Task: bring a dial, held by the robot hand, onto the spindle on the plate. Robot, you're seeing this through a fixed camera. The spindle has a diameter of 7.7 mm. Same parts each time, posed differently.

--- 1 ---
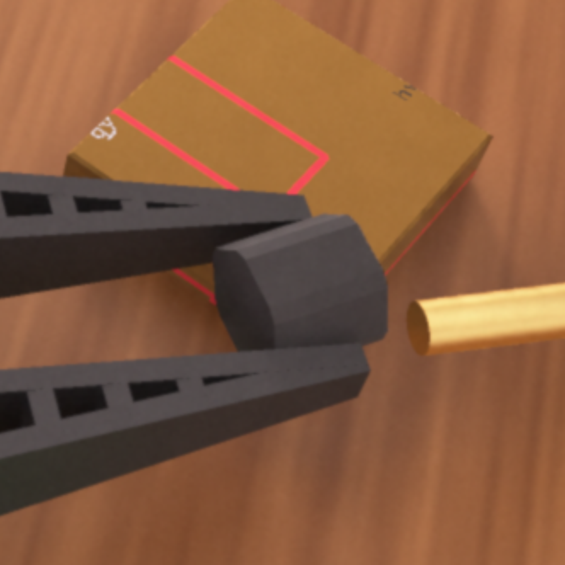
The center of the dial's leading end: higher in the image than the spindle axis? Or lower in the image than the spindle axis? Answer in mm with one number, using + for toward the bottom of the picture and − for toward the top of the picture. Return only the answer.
-8.4

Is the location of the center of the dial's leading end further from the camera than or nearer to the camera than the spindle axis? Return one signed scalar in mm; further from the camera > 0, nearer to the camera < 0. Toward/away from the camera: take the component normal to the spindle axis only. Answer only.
4.7

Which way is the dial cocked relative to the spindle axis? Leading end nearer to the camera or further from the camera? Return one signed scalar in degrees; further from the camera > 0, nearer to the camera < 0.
2

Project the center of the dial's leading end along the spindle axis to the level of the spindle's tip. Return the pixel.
[395, 270]

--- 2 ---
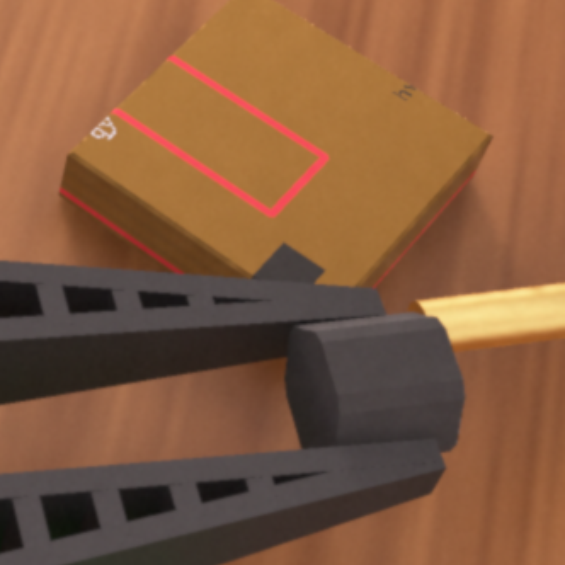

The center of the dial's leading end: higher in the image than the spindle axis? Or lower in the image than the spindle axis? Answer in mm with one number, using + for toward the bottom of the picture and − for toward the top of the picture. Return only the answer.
7.3

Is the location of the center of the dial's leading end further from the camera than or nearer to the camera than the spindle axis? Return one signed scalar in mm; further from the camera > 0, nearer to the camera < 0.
-5.0

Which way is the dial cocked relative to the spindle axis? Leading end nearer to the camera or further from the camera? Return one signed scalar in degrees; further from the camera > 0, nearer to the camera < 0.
0

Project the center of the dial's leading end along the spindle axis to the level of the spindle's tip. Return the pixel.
[441, 379]

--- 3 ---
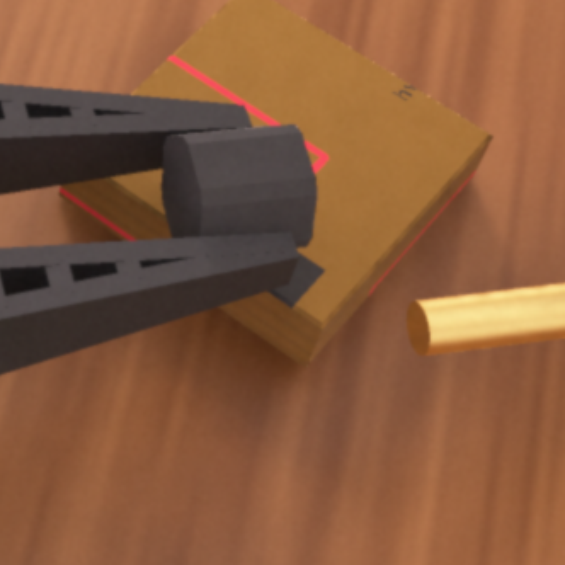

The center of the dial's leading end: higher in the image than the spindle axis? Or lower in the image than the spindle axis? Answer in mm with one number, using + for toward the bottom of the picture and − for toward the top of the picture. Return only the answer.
-22.5

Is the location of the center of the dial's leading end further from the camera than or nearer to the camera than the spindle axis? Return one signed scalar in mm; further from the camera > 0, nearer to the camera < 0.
19.6

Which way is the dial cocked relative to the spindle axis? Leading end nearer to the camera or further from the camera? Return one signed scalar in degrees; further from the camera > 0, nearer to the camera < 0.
0

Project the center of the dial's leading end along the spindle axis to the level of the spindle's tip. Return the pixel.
[342, 179]

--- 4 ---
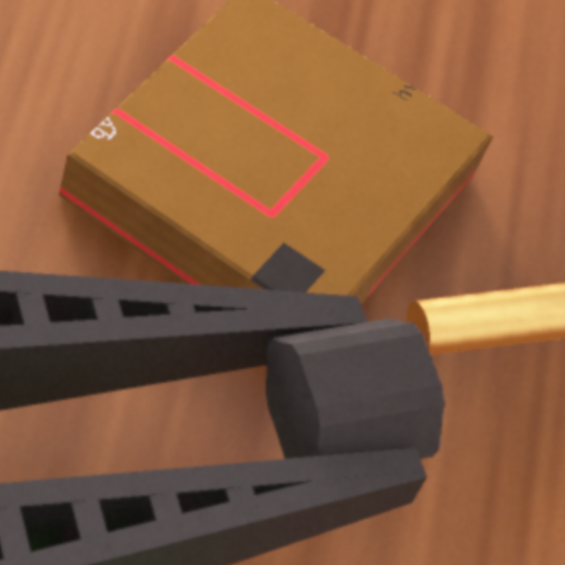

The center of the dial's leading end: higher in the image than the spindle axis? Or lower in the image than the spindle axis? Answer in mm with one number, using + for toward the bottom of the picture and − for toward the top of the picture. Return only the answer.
7.7

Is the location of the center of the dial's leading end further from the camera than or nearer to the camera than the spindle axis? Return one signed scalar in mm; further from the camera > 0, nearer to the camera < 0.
-4.6

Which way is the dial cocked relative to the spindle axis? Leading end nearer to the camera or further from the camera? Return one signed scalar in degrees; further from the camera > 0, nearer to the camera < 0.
0

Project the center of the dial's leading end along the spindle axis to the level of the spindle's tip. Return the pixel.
[441, 382]

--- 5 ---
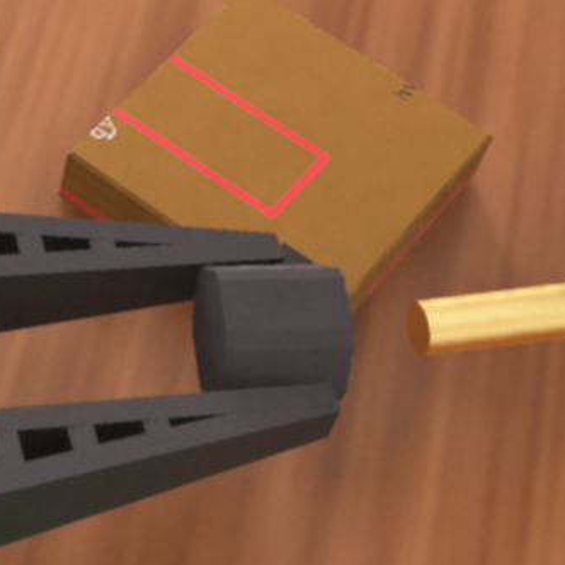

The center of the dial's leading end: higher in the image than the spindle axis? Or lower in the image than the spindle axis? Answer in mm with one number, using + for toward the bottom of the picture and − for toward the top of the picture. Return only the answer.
-1.1

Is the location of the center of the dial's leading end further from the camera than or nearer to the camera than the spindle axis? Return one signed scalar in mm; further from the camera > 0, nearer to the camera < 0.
0.7

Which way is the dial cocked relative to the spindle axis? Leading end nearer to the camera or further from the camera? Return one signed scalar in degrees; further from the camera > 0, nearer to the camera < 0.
-4

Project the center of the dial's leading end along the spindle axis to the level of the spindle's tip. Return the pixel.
[414, 321]

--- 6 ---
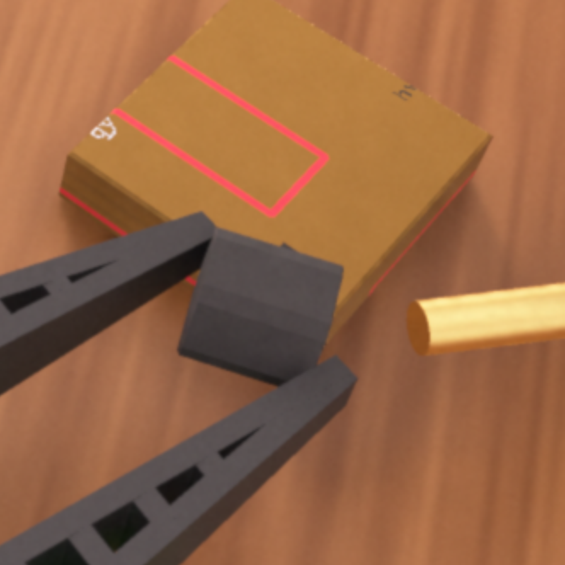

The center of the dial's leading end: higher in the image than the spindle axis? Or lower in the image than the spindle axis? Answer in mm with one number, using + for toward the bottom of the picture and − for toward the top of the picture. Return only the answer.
-1.5

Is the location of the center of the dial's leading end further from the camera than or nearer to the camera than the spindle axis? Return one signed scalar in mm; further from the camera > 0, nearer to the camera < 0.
-2.9

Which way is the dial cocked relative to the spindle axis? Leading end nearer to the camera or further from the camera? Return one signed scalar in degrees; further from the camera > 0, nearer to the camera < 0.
-13

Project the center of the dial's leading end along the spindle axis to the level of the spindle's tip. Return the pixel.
[424, 316]

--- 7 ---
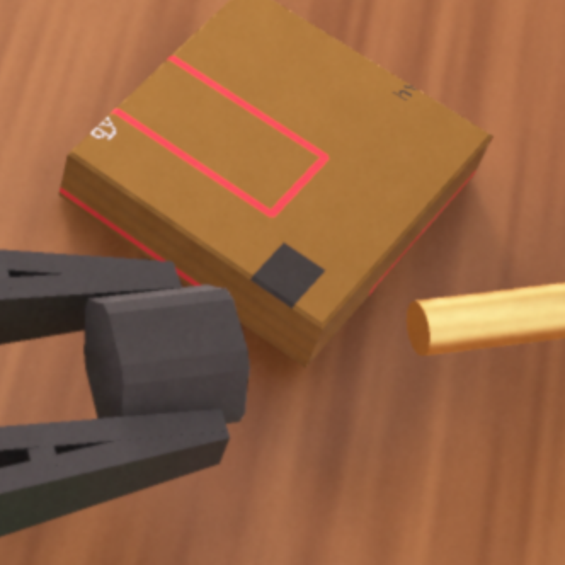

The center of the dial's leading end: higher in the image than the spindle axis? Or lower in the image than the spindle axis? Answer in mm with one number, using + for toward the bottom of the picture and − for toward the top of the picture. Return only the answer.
0.0

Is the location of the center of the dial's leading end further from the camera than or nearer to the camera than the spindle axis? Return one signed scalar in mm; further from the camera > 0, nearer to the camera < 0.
0.0

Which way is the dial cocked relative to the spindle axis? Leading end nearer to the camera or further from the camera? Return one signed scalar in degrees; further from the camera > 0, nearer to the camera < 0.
0

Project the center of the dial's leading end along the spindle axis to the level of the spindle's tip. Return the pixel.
[418, 328]

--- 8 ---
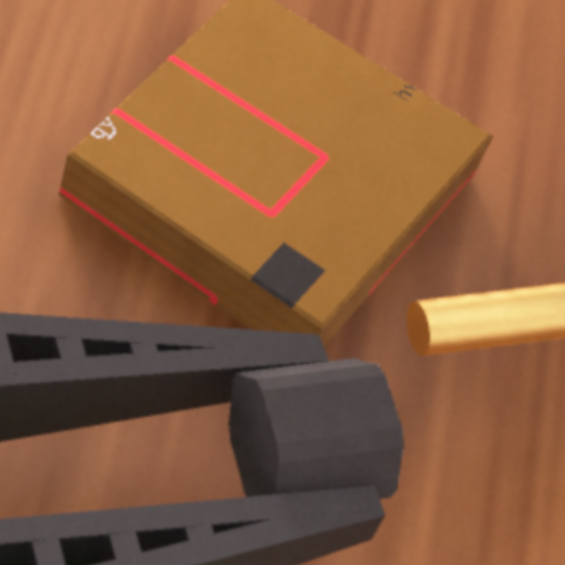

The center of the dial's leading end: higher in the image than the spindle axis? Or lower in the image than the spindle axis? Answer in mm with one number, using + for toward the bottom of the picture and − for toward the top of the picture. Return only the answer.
12.5

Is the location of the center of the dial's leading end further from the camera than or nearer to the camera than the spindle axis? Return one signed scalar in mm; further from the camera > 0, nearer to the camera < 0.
-0.7

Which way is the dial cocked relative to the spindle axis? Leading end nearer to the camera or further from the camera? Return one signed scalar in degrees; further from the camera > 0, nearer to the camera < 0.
0

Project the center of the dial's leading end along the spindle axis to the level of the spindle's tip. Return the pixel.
[435, 418]
